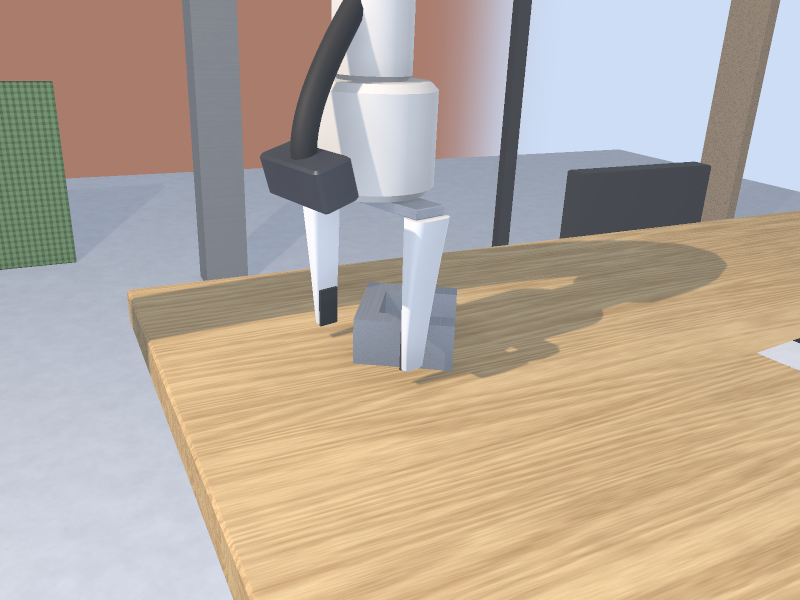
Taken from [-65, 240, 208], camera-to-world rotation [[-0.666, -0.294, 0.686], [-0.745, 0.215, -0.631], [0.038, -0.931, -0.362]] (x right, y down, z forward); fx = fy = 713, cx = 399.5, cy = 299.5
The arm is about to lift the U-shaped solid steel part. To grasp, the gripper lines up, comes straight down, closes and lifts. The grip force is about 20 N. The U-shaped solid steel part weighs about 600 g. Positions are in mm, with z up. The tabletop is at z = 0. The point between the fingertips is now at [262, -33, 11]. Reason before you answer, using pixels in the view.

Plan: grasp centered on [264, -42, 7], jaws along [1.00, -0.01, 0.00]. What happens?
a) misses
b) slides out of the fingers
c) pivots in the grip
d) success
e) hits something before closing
Open fingertips: [337, 325] and [415, 366]
Their height above the table: 7 mm
Way in: clear.
The fingers overlap it by 24 mm from their tips.
They meet a corner or a slope.
That's too steep for friction to hold.
Answer: b
